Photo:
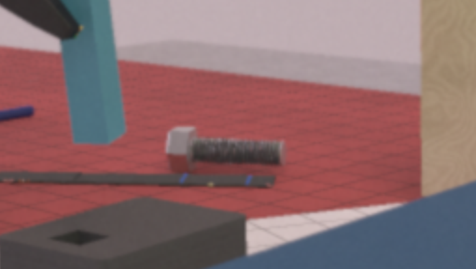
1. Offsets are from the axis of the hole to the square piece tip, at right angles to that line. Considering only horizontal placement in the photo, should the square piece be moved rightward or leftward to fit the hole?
It should be moved leftward.

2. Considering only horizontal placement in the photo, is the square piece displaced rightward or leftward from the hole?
It's displaced rightward.

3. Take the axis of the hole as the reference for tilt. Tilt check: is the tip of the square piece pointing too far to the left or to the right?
right

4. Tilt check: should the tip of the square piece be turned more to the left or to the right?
left

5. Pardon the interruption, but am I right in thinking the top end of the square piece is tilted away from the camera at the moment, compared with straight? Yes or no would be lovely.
No

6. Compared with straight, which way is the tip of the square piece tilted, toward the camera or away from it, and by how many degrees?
Away from the camera, 6°

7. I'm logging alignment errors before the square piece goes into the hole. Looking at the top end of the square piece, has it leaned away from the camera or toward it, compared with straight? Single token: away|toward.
toward

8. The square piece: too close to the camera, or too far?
Too far
